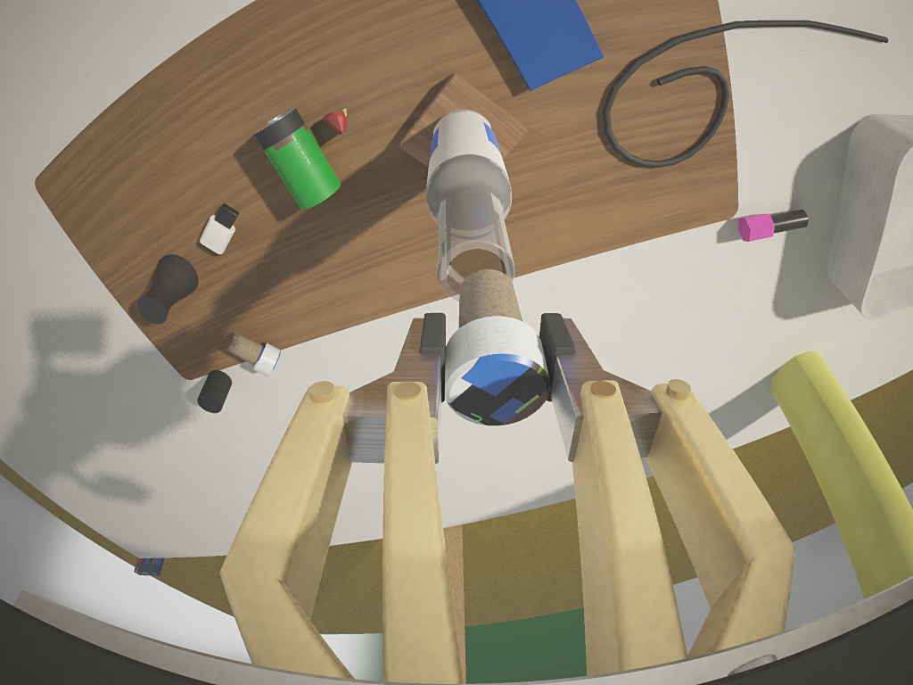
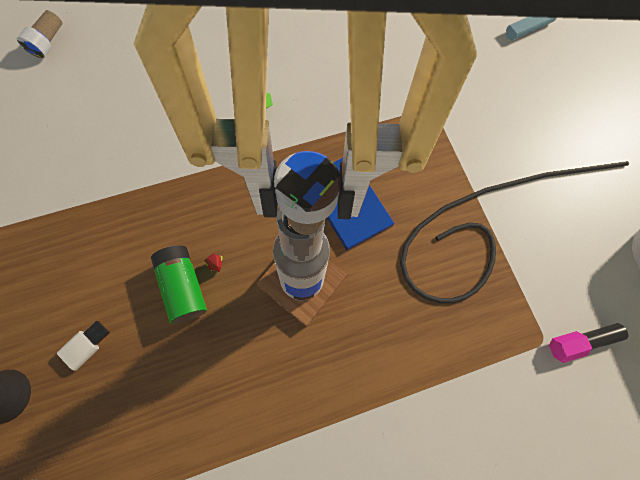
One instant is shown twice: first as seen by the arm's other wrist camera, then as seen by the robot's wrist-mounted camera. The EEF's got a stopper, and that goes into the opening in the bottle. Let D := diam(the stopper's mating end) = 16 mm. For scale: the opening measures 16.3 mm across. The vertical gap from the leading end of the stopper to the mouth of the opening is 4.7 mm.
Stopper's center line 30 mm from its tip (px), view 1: (495, 372)
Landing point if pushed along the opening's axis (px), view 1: (485, 282)
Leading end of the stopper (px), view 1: (486, 292)
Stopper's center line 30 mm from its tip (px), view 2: (307, 188)
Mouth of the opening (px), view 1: (476, 274)
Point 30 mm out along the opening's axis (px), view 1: (483, 349)
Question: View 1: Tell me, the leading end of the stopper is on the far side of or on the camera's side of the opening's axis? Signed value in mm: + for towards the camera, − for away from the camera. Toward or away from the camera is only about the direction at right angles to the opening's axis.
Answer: -3
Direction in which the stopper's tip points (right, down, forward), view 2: [-0.04, 0.30, 0.95]
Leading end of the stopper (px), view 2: (306, 218)
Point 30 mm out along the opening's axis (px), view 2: (300, 187)
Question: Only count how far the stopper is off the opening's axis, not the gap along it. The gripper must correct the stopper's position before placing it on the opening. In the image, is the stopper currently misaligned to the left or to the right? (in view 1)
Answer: To the right
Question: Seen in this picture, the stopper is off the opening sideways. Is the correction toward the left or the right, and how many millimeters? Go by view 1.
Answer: Toward the left, 2 mm
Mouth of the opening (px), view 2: (300, 216)
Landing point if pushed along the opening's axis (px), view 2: (306, 222)
